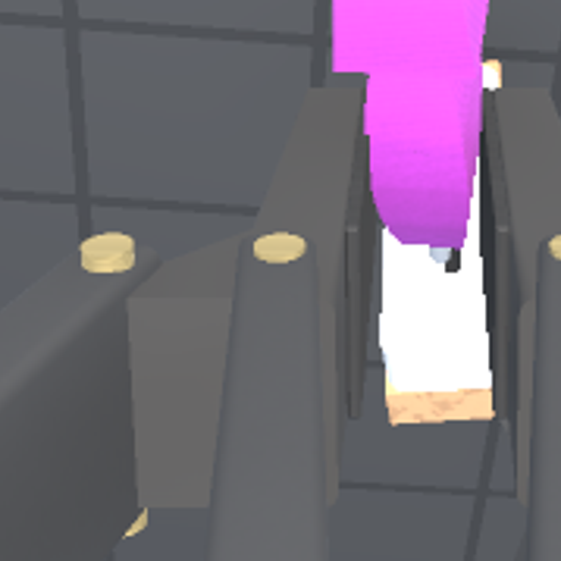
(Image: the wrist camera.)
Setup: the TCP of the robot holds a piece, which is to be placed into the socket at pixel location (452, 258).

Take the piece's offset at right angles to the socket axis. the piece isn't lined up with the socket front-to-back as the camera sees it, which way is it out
forward, toward the camera
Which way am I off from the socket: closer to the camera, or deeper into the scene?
Closer to the camera.
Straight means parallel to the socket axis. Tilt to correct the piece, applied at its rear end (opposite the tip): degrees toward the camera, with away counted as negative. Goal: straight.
-6°
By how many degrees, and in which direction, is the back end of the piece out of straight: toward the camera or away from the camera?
6°, toward the camera
